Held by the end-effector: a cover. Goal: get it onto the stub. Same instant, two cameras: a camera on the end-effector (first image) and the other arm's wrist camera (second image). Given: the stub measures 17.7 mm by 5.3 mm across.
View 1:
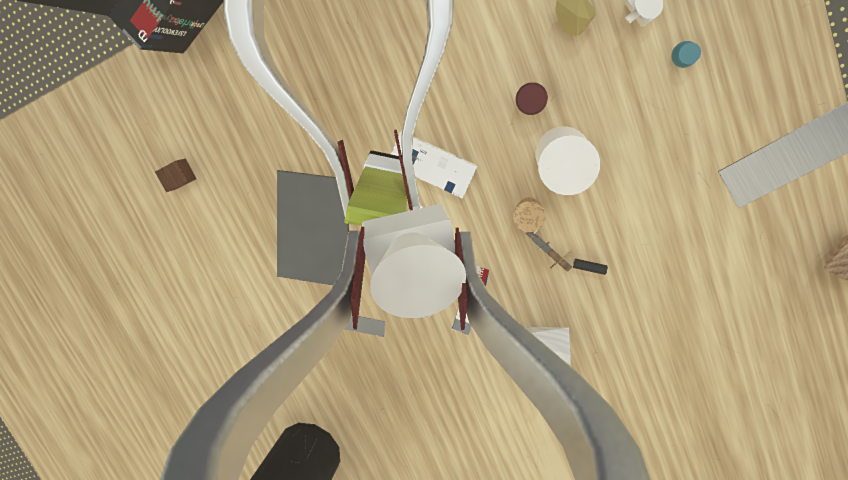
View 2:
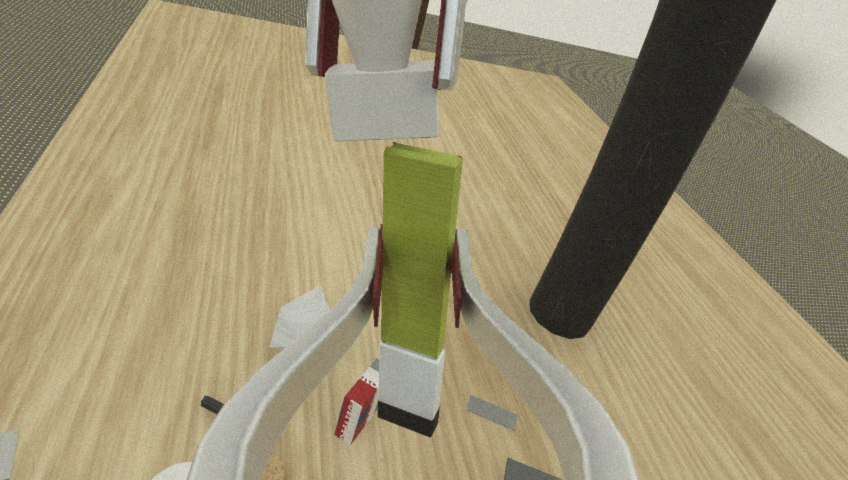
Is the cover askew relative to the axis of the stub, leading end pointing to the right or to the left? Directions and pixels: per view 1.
Left
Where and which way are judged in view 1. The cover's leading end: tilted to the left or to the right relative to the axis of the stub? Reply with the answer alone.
Left
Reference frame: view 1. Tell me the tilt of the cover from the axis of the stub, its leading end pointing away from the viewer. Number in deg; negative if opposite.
-1
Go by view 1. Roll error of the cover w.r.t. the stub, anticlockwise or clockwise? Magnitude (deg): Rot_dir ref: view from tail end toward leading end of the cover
Anticlockwise, 24°
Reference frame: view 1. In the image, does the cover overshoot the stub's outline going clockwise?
No.
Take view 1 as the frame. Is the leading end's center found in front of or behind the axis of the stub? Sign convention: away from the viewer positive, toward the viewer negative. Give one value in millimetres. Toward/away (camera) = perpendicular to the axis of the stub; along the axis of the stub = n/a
0.6
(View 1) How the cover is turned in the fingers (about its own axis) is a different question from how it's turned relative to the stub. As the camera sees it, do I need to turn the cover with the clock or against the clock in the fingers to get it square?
with
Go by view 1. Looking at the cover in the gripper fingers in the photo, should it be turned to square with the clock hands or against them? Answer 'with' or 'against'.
with
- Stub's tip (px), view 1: [374, 221]
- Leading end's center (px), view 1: [406, 230]
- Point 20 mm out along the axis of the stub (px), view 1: [369, 244]
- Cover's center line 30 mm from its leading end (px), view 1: [416, 272]
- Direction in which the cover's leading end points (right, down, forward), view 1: [-0.11, -0.35, 0.93]
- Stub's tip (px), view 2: [423, 151]
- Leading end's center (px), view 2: [386, 131]
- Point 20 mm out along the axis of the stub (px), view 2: [428, 62]
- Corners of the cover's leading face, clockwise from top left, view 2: [338, 126], [436, 122], [438, 137], [332, 142]
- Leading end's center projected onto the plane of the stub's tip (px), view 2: [386, 143]
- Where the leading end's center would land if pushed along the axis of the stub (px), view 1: [406, 227]
